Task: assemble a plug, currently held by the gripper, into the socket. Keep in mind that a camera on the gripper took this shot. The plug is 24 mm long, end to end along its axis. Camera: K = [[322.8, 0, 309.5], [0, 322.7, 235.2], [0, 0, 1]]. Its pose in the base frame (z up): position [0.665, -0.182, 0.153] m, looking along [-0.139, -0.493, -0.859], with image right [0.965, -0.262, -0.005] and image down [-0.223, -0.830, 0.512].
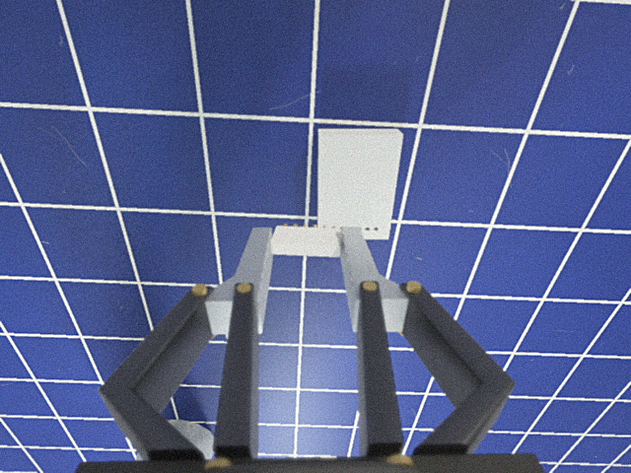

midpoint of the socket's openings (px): (354, 229)
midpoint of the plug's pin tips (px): (309, 226)
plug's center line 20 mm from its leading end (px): (306, 245)
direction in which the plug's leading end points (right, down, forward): [0.09, -0.48, 0.87]
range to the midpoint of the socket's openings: 19.2 cm
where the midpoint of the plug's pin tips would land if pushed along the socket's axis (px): (310, 208)
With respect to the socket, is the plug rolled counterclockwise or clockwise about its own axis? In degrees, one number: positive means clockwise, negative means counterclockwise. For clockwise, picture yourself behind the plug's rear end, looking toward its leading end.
0
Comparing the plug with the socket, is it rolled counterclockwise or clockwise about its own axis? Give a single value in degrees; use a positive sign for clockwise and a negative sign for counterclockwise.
0
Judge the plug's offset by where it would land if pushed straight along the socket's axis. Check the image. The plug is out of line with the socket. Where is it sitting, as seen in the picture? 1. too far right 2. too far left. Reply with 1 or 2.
2
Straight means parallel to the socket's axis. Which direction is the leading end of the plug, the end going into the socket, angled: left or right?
right
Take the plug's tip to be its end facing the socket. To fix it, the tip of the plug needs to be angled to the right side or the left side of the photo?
It needs to be angled to the left side.
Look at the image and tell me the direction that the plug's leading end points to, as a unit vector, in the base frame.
[0.07, -0.06, -1.00]
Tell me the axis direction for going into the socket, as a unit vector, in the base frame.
[0.00, 0.00, -1.00]
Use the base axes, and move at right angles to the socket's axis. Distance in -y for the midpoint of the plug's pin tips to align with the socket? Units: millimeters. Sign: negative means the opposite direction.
19.8
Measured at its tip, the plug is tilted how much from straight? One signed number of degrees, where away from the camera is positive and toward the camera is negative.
+3°
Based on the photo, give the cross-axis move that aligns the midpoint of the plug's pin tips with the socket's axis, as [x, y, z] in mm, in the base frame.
[21.7, -19.8, 0.0]
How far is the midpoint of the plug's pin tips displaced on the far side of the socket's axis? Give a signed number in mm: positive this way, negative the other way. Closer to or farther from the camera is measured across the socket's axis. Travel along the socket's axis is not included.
-16.9
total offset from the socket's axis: 29.4 mm
